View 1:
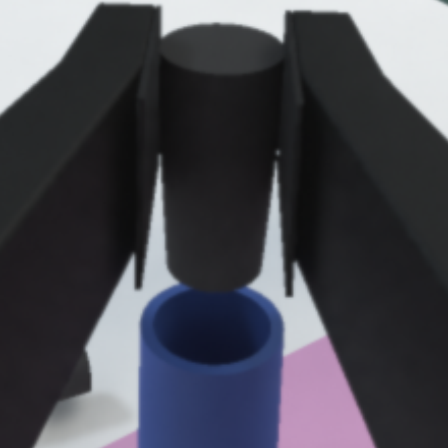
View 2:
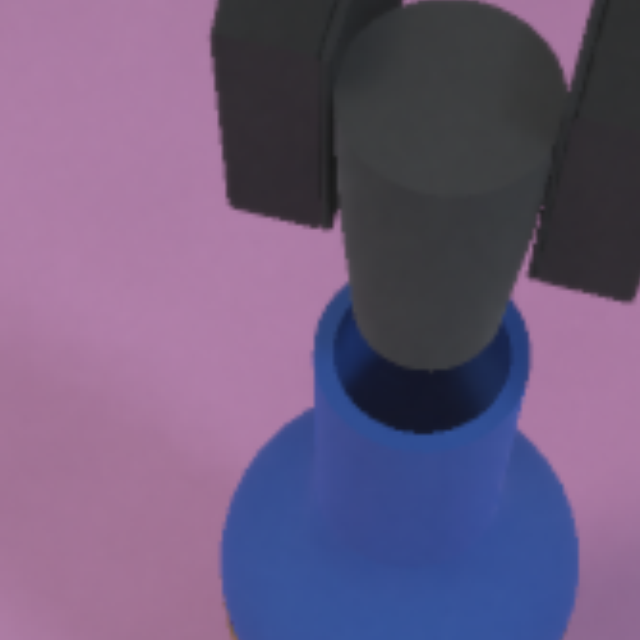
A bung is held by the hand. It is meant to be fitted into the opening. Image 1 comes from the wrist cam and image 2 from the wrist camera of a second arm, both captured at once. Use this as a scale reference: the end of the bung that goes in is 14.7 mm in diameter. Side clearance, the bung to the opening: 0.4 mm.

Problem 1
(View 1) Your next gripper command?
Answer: It's lined up and straight, so guide it straight in.
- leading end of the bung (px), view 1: [214, 262]
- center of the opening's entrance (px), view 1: [212, 324]
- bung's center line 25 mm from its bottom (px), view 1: [220, 84]
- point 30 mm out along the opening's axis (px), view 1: [219, 115]
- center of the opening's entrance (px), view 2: [422, 352]
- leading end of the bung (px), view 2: [427, 302]
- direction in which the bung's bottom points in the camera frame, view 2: [0.00, 0.35, 0.94]
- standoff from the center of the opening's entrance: 9.3 mm
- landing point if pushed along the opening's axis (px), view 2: [422, 351]
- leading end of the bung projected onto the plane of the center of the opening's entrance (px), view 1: [212, 324]
